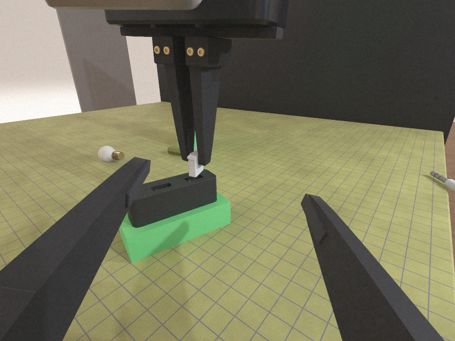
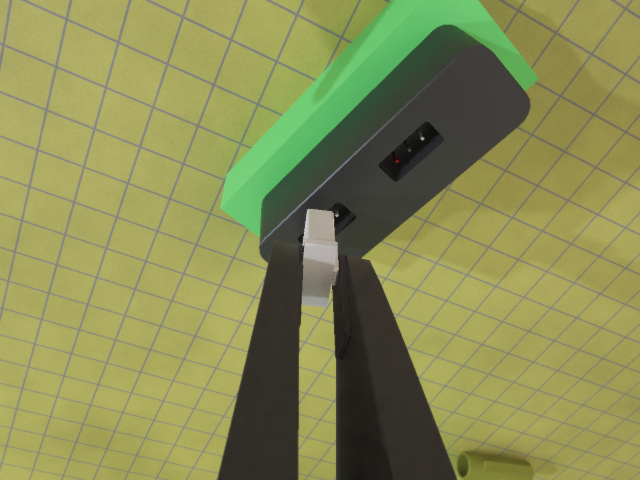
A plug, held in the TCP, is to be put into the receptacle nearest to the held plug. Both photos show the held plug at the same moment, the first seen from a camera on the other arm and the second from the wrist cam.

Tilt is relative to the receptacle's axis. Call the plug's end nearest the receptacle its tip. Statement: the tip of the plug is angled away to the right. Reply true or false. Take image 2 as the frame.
true
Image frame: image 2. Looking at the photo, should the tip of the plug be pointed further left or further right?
It should be pointed further left.
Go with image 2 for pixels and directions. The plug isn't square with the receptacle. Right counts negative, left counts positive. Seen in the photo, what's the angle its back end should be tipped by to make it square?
-3°
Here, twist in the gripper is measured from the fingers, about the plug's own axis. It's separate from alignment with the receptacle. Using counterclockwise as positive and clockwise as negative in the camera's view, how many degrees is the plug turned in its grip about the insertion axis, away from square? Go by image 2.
+7°
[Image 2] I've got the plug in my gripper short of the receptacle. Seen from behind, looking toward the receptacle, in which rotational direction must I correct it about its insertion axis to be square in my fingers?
Clockwise
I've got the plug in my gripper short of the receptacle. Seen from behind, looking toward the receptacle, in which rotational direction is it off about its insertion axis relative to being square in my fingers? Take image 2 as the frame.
Counter-clockwise
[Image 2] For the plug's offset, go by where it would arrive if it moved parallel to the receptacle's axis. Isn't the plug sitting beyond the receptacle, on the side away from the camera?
No
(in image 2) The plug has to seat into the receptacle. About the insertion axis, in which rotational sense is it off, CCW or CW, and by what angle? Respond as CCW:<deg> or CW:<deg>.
CCW:37
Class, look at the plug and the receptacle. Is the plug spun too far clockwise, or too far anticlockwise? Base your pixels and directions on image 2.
anticlockwise
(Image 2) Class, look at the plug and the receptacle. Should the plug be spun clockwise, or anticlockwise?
clockwise
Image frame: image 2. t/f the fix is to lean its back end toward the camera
false
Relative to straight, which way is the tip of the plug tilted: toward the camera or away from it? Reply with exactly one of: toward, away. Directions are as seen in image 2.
away
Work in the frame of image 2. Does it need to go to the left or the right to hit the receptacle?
right
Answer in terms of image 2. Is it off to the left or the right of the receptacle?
left
